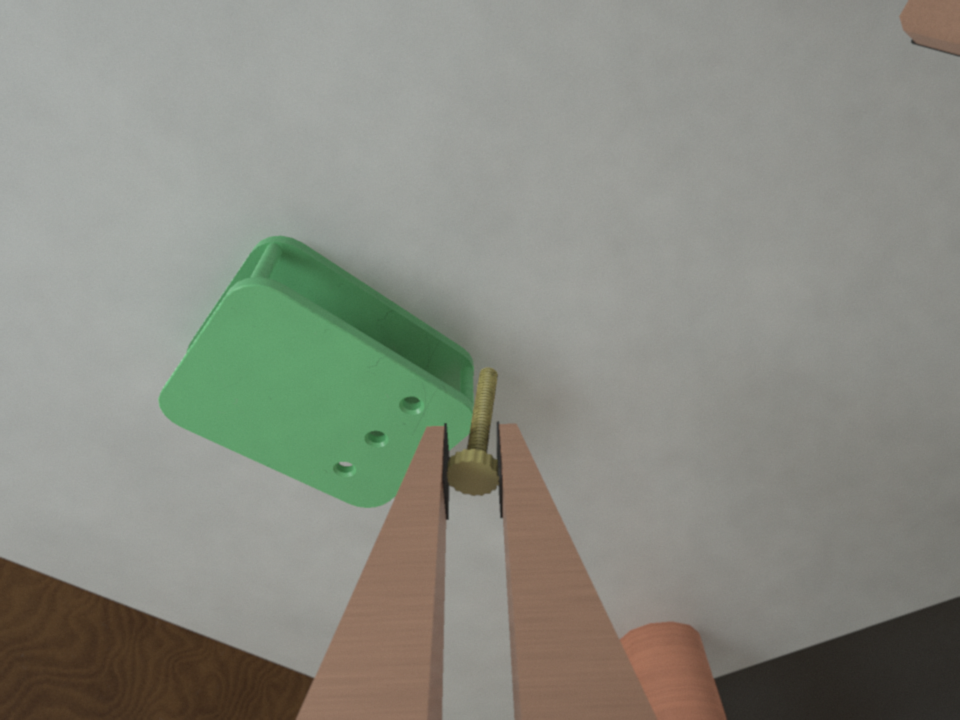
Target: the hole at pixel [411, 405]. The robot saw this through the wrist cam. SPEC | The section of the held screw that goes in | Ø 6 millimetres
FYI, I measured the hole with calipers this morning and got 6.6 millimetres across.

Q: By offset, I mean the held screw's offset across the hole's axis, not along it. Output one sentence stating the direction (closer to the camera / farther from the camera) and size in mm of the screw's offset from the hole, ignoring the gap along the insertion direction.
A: The screw is 22 mm closer to the camera.
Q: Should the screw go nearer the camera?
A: No
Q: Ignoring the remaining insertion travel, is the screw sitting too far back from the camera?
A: No.
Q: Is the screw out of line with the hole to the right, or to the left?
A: right
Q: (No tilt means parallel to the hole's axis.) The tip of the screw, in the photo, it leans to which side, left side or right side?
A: right
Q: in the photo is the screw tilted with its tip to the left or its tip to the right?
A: right
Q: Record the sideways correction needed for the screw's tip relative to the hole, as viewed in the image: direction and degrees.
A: Left, 8°
